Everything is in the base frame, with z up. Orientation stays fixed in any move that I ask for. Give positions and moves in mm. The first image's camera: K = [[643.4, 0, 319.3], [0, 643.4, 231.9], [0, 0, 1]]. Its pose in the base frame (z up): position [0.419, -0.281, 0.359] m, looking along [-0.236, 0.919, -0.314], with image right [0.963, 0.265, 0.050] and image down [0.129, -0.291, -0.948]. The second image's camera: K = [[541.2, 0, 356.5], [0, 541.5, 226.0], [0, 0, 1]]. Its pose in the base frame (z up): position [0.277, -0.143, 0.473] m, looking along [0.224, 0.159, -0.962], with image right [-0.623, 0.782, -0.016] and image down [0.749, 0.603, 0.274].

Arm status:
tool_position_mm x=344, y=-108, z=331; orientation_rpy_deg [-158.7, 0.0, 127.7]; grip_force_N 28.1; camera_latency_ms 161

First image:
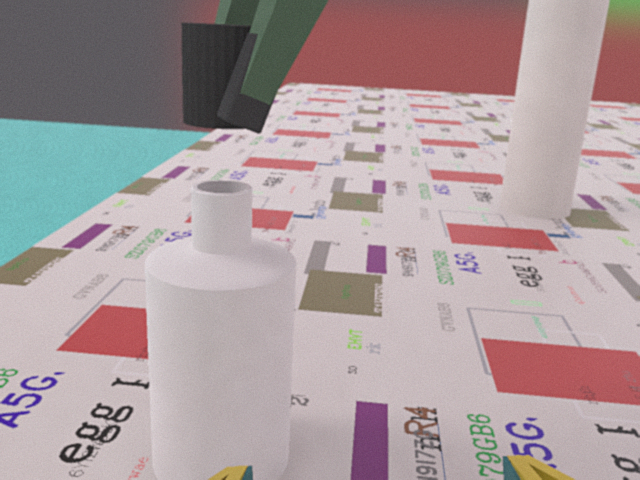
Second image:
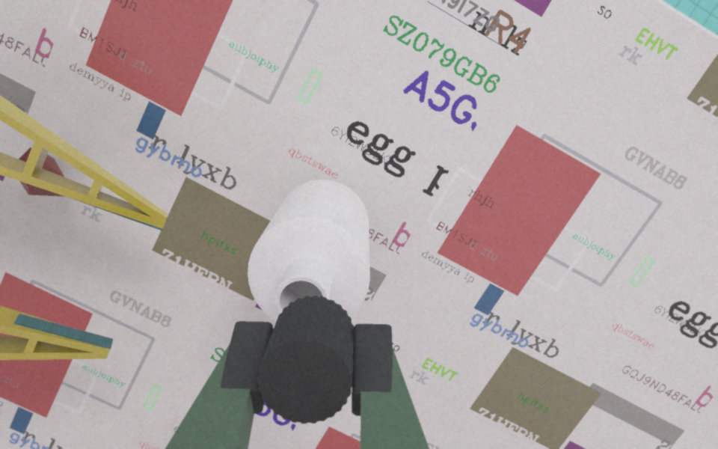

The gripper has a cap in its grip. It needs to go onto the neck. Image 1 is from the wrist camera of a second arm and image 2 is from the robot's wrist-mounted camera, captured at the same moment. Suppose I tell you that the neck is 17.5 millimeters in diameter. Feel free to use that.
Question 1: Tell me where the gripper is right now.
x=344, y=-108, z=331
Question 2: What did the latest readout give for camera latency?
161 ms
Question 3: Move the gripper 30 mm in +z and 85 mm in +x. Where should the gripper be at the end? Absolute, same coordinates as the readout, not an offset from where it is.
x=429, y=-108, z=361
